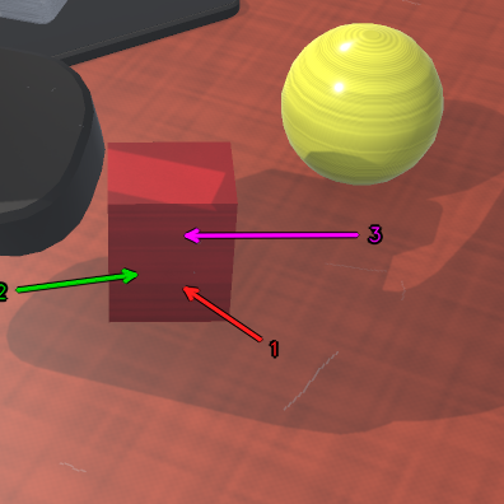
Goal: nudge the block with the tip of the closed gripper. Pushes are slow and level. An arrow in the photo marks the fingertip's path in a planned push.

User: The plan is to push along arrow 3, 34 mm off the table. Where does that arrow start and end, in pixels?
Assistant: From (356, 234) to (187, 235)

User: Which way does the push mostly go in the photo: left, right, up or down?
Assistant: left

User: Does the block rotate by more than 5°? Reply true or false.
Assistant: true
